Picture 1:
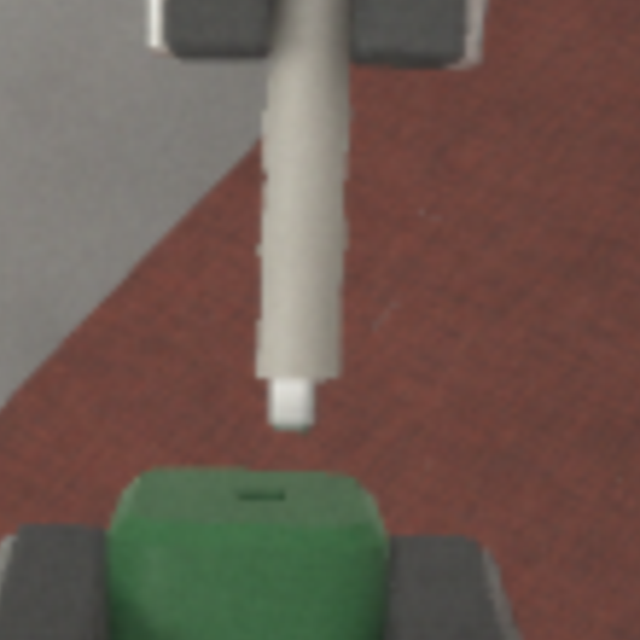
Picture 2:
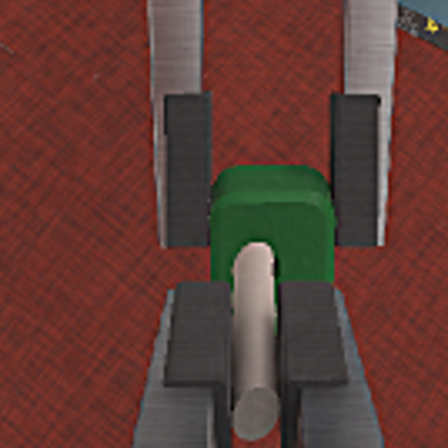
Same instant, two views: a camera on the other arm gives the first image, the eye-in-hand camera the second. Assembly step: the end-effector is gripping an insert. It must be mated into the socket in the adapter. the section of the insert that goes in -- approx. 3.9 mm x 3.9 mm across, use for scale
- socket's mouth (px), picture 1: [260, 495]

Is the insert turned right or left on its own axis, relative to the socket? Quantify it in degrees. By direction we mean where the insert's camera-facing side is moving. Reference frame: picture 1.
Can't tell exactly from this view: probably between 33° left and 8° right. A closer look or another angle would help.
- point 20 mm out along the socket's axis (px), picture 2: [269, 317]
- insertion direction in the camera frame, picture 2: [-0.09, -0.39, 0.92]

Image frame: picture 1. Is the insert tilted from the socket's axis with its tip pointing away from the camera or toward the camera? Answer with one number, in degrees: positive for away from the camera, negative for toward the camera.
0
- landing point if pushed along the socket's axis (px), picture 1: [292, 508]
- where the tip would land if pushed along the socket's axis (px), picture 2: [252, 240]
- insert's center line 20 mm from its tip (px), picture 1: [305, 189]

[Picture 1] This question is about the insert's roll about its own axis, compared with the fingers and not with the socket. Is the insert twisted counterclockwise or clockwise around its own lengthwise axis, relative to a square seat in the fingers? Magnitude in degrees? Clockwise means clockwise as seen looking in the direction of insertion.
Hard to tell from this view: somewhere between 26° clockwise and 15° counterclockwise. I'd look again from closer, or from another side.
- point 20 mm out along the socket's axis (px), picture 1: [269, 266]
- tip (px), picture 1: [295, 429]

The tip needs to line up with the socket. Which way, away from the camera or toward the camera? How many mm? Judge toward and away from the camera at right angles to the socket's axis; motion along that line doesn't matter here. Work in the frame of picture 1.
5.5 mm away
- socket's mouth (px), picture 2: [267, 268]
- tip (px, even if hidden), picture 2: [253, 255]
